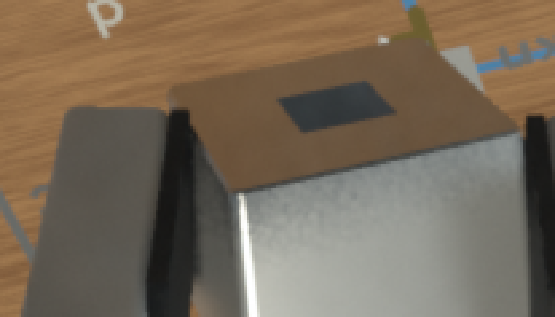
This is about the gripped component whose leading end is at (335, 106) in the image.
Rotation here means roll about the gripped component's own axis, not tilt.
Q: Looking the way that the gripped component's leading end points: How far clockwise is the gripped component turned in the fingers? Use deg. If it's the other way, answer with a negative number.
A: 18
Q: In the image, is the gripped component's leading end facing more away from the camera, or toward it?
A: toward
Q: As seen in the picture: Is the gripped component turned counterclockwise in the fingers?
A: yes
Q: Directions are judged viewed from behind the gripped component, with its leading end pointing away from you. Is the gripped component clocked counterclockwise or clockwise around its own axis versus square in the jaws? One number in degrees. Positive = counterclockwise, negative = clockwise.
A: -18
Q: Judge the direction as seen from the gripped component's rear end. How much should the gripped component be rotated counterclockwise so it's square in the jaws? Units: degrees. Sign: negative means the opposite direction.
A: 18
